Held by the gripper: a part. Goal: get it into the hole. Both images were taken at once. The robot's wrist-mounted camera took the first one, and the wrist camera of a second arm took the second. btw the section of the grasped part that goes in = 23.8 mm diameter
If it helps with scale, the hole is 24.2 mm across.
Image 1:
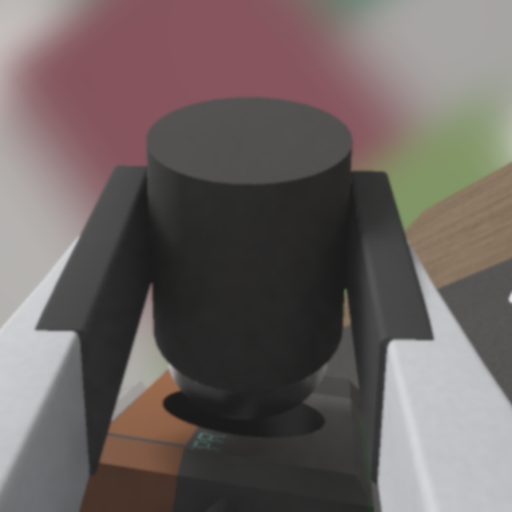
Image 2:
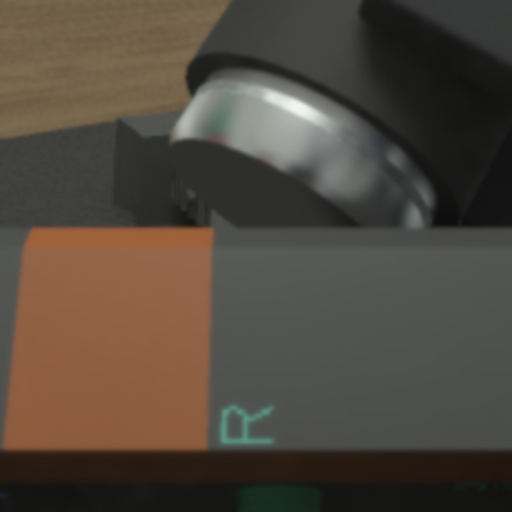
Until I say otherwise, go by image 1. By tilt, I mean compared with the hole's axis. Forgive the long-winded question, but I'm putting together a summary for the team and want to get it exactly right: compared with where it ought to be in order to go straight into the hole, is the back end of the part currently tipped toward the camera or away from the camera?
Toward
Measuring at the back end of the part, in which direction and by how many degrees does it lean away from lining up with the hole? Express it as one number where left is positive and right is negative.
+5°
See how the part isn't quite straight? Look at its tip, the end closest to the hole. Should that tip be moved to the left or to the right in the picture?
Left
